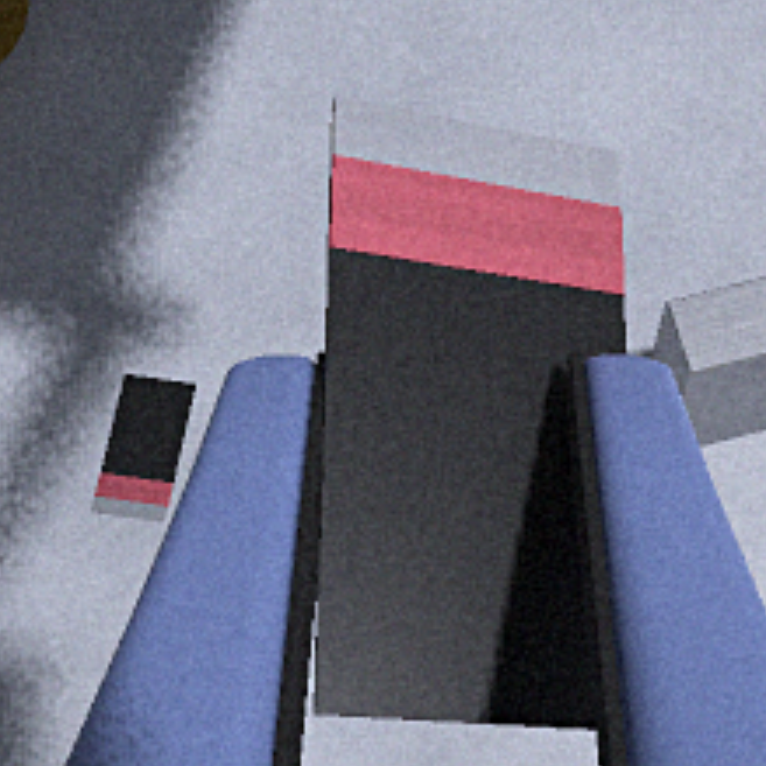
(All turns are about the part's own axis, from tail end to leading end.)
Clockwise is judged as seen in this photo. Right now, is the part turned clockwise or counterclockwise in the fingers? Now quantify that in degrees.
19.5 degrees clockwise
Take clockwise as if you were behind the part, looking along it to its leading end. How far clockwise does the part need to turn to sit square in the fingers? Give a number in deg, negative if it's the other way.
-19.5
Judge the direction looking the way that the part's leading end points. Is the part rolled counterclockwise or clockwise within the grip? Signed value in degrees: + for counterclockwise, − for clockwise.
-19.5
